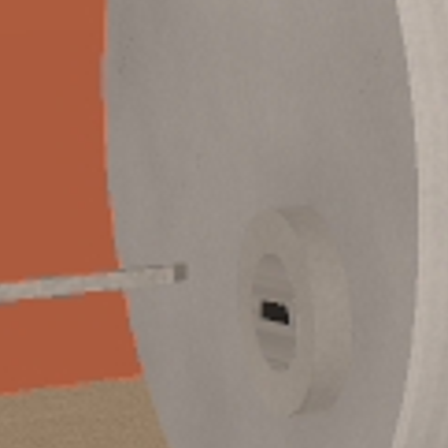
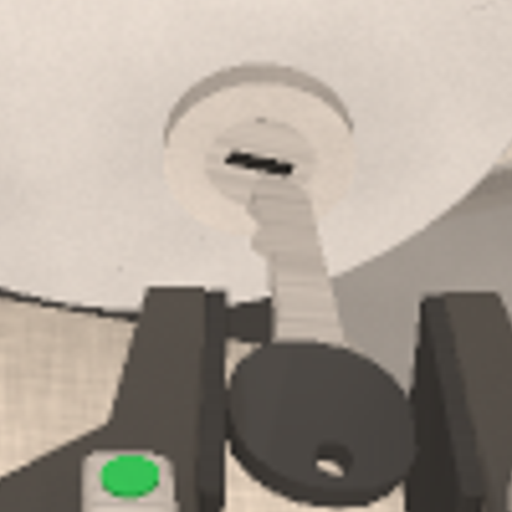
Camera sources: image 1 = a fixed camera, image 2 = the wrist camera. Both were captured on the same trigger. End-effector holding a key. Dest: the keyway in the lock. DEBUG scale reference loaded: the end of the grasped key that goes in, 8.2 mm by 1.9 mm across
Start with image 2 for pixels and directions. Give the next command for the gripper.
Tilt the key's rear end 5° left, pivoting on its tip. Twist it 3° clockwise, as seen from its rear end. Shift the key 0.0011 m left and 0.0058 m away from the camera. Then guide it straight in.
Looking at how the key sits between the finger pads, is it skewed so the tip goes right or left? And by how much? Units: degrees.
Left, 7°
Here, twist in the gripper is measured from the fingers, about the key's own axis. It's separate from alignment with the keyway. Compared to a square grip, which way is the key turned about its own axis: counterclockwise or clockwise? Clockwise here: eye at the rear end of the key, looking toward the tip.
Clockwise
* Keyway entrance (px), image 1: x=274, y=312
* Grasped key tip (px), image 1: x=182, y=271
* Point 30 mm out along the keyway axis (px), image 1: x=33, y=338
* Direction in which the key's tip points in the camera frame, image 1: [0.82, -0.06, 0.57]
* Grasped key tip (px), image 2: x=270, y=180
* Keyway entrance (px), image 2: x=259, y=163
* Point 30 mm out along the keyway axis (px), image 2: x=270, y=324
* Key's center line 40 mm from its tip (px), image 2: x=323, y=434
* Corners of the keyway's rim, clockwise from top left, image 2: x=229, y=149, x=294, y=163, x=289, y=177, x=225, y=163
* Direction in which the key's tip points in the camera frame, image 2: [-0.10, -0.75, 0.66]
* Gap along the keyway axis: 0.0111 m
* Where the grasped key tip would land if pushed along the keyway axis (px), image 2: x=266, y=126
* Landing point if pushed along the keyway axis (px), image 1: x=269, y=263
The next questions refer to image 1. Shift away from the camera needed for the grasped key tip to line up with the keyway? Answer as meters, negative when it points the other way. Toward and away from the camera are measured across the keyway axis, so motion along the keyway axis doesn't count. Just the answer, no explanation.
-0.0002
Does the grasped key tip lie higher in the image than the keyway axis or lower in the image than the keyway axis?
Higher
